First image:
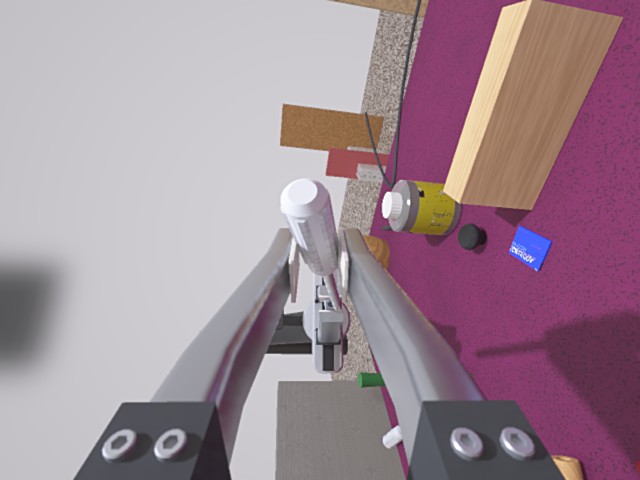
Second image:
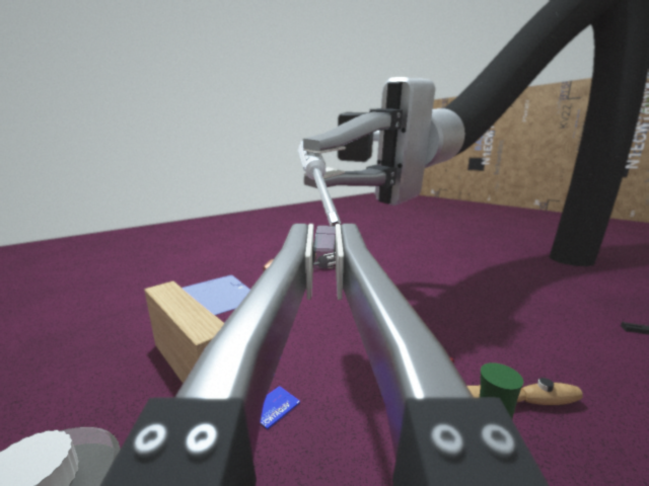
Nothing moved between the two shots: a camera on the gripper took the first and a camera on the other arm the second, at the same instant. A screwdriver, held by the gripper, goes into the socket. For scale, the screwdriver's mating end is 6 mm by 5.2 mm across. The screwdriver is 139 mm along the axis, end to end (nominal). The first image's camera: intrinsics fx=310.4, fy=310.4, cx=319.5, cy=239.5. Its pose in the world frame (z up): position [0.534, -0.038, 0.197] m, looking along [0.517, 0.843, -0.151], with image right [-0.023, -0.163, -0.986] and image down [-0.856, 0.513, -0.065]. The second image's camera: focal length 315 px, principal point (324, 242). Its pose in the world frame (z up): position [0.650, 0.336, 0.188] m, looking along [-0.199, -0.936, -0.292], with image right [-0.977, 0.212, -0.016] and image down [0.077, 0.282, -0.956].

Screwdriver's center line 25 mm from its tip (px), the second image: (328, 204)
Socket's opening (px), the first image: (331, 303)

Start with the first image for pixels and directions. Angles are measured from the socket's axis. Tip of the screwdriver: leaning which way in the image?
Right

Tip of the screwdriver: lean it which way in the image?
Left

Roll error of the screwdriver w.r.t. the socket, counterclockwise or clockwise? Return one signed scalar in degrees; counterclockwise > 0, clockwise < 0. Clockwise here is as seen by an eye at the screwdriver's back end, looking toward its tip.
13.9

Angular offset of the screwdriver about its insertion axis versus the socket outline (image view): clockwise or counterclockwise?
counterclockwise
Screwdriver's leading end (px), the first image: (337, 306)

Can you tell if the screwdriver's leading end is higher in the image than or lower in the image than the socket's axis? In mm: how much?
3.3 mm lower

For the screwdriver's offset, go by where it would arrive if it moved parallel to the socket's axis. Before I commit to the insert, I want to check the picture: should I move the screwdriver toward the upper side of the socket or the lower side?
Move it toward the upper side in the picture.
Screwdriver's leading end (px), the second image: (335, 225)

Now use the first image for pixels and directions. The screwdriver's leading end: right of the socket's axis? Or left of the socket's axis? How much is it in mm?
3.7 mm right

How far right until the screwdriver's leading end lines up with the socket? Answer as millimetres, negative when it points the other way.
-3.7
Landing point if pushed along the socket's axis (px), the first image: (336, 307)
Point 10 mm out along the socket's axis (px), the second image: (328, 227)

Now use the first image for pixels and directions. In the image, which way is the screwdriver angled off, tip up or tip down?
Tip down

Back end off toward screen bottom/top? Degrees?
Toward screen top, 13.6°
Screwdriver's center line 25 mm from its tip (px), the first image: (334, 296)
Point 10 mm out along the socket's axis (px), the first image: (332, 303)
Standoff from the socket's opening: 21.5 mm
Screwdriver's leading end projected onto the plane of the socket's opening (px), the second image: (333, 242)
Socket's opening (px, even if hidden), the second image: (327, 235)
